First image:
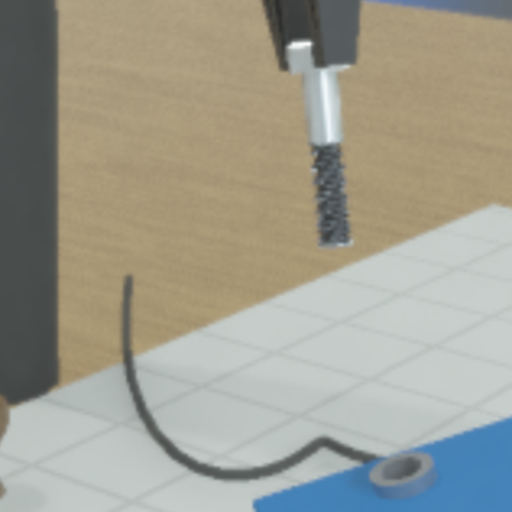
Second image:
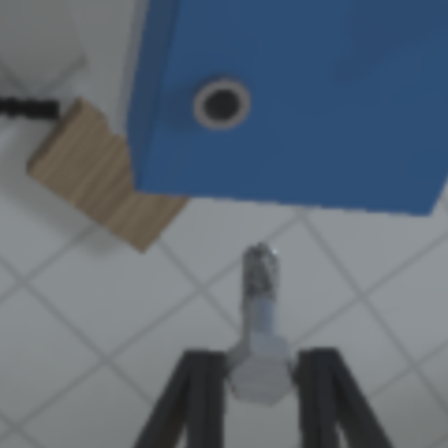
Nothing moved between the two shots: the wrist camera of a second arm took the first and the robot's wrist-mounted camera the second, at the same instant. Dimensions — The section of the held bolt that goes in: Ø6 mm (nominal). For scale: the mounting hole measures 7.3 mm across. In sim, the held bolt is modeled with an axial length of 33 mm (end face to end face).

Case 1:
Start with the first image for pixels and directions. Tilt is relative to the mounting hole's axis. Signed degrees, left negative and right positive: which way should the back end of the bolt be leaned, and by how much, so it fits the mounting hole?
-10°

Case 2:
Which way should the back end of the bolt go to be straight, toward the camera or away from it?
Toward the camera, by 14°.

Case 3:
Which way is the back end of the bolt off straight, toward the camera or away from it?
Away from the camera, by 14°.
